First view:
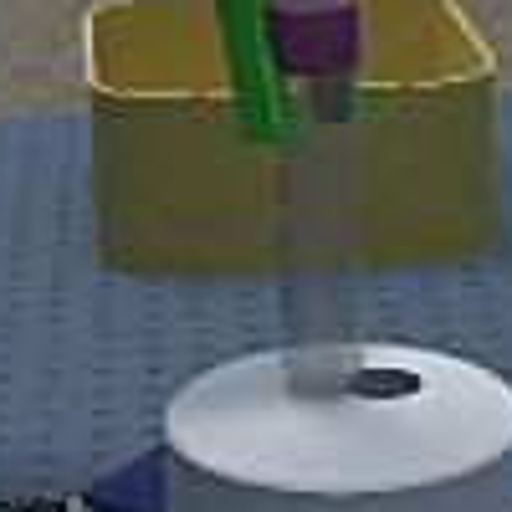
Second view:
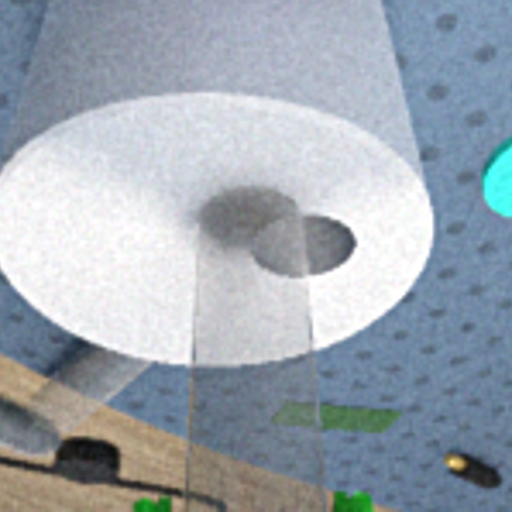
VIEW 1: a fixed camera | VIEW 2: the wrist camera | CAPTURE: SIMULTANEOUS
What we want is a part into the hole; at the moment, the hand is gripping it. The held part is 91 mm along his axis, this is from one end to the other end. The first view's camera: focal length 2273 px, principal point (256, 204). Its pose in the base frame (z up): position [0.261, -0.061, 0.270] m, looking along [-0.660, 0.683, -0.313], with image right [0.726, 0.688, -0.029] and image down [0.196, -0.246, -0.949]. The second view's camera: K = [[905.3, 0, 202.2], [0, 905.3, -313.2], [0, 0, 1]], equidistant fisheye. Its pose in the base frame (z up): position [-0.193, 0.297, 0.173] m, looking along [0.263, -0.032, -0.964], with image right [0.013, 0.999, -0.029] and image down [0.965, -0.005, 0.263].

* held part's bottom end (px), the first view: (324, 384)
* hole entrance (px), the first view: (382, 383)
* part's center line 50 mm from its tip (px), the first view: (316, 178)
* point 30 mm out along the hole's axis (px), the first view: (380, 261)
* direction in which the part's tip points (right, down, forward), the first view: [0.05, 0.96, 0.29]
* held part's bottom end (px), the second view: (250, 218)
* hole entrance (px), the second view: (304, 247)
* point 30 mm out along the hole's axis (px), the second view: (313, 382)
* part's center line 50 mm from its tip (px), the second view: (254, 464)
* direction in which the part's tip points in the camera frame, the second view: [0.02, -0.23, 0.97]
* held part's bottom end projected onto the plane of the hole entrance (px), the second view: (250, 217)
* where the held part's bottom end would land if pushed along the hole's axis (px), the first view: (324, 386)
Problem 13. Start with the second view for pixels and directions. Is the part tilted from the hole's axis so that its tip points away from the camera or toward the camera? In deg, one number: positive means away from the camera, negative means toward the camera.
+2
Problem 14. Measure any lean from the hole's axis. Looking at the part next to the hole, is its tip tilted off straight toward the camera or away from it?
Its tip is tilted off away from the camera.
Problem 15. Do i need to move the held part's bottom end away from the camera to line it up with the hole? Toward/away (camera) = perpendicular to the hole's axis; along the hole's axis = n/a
yes
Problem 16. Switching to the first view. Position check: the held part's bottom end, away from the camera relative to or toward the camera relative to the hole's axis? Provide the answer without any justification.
toward
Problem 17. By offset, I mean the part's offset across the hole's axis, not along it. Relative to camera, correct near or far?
Far
